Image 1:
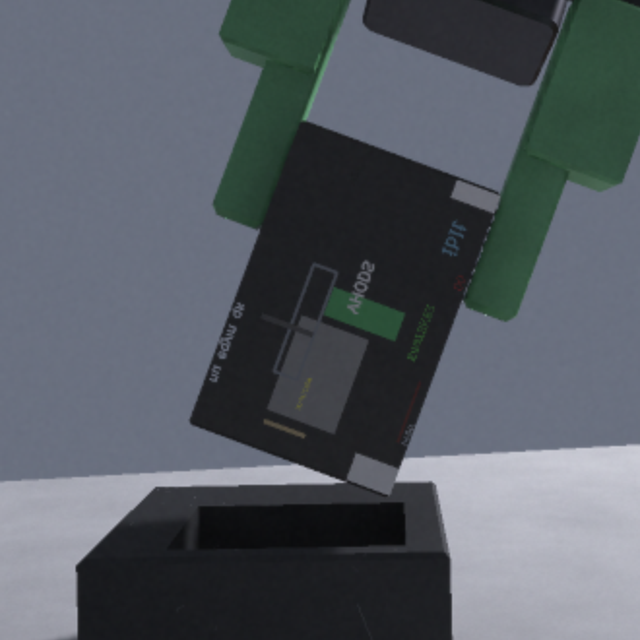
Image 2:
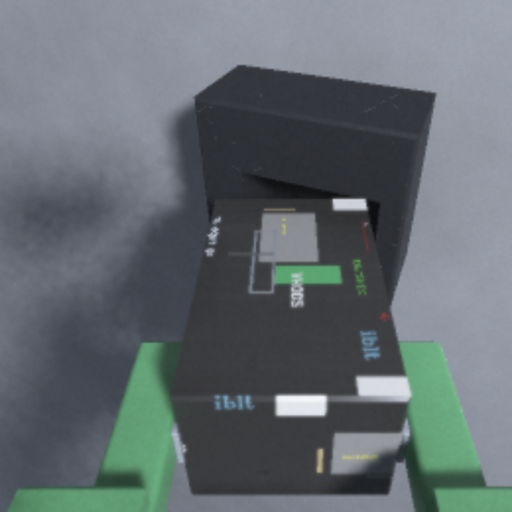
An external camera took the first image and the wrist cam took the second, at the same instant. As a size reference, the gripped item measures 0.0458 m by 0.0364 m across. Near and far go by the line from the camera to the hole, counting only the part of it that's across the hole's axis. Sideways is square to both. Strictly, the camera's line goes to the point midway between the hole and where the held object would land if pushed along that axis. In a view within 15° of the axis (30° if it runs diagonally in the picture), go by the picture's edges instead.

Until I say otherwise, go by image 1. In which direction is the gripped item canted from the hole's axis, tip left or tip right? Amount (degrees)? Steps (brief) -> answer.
Tip at (294, 449)
50 mm back along its center line: (369, 245)
If it were straight, that would be at (288, 231)
The difference has a component of 80.8 px right
At about 4.35 px/mm, that's 80.8 / 4.35 = 18.6 mm
Its rear end leans asin(18.6 / 50) = 22° that way, so its tip points left
Answer: 22° left

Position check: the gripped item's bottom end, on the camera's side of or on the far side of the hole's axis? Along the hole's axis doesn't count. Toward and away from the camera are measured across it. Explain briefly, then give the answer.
Image 1: tip at (294, 449), hole at (293, 524)
Image 2: tip at (290, 244), hole at (306, 233)
Let g be the gap along the axis, d the offset away from image 1's camera, and s the offset to the right in image 1
s ≈ 0.5 mm
In image 1 it looks 16.8 mm out along the axis: 0.97 g + 0.23 d = 16.8
In image 2 it looks 5.8 mm out along the axis: 0.68 g - 0.65 d - 0.34 s = 5.8
Solving: g = 15.6 mm, d = 7.2 mm
Answer: far side

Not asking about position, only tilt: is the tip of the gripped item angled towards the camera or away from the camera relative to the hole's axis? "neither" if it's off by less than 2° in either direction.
neither

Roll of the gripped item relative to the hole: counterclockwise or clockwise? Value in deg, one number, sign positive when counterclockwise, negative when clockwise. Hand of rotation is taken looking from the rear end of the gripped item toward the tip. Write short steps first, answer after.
Across its tip, its midline runs from (203, 415) to (384, 483)
Matched to the hole, that would run from (204, 415) to (384, 483)
So it's rolled about 0°
Answer: 0
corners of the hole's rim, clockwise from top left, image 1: (198, 506), (404, 502), (406, 545), (165, 550)
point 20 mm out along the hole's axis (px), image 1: (291, 435)
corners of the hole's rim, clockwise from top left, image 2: (241, 172), (380, 202), (368, 291), (247, 258)
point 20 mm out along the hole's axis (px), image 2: (285, 268)
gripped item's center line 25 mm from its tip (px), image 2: (290, 298)
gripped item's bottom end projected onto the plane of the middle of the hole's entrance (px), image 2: (306, 217)
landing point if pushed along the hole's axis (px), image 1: (295, 517)
